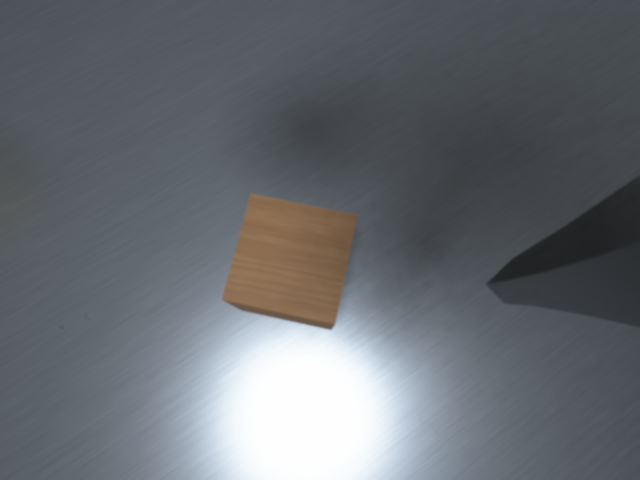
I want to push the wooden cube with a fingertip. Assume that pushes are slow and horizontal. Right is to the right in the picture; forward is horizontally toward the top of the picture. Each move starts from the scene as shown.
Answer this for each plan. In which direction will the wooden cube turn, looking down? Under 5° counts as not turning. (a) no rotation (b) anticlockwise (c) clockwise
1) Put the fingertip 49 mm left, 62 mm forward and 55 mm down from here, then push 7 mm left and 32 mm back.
b
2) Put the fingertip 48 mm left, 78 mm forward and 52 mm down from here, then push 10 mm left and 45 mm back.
b
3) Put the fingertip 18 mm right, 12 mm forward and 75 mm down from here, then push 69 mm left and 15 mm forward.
b
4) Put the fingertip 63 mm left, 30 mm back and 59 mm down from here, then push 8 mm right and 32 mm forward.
a
